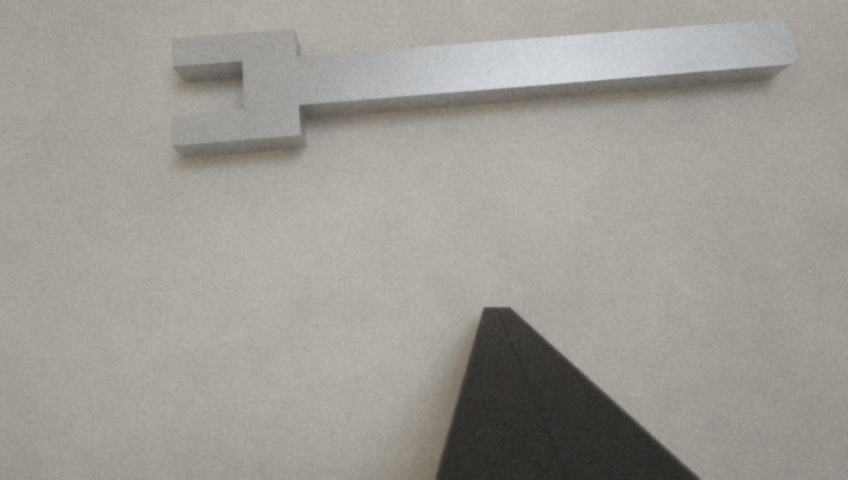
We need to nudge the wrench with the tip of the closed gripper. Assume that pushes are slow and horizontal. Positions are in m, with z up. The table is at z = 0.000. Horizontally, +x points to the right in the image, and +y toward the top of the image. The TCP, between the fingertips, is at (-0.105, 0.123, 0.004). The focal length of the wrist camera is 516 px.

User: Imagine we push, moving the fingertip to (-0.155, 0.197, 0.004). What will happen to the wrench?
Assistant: It slides, and turns clockwise by about 15° (seen from above).
